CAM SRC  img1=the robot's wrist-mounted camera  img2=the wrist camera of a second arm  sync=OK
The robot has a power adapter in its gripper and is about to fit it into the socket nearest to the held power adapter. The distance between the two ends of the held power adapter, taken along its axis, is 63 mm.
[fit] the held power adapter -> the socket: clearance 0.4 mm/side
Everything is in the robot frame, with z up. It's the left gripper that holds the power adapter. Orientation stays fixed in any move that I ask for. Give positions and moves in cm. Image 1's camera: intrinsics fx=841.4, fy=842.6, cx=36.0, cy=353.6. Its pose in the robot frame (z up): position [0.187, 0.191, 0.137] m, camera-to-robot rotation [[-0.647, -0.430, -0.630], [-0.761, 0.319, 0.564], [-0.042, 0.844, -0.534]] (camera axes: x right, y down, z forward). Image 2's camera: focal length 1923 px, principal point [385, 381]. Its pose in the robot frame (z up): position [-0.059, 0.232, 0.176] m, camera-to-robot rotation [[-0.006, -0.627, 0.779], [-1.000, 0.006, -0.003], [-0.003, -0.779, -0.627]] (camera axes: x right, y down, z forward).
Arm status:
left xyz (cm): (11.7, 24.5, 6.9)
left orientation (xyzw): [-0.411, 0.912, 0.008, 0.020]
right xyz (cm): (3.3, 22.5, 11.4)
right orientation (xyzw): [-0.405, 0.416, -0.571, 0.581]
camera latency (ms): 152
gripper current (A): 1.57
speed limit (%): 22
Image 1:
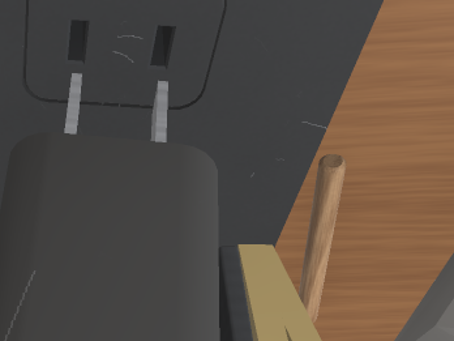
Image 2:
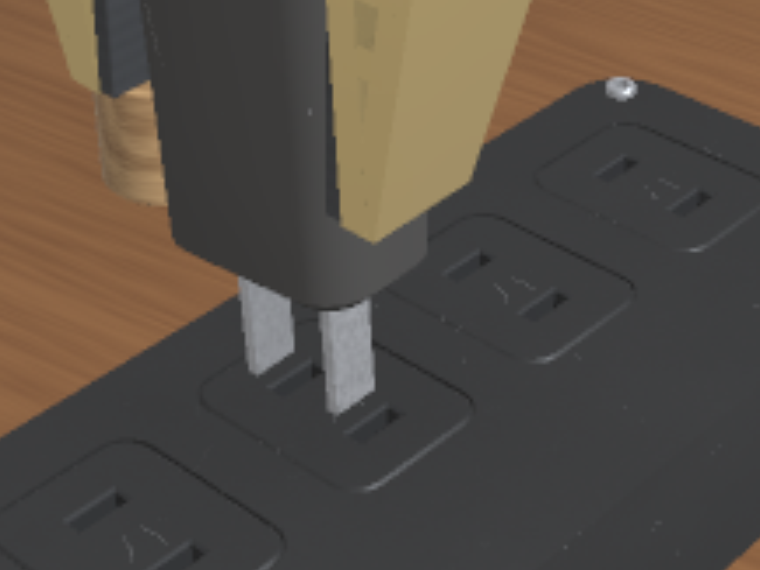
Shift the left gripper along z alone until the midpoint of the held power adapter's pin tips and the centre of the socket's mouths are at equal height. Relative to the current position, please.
(0.0, 0.0, -0.5)
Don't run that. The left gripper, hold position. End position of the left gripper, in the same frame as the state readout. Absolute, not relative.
(11.7, 24.5, 6.9)
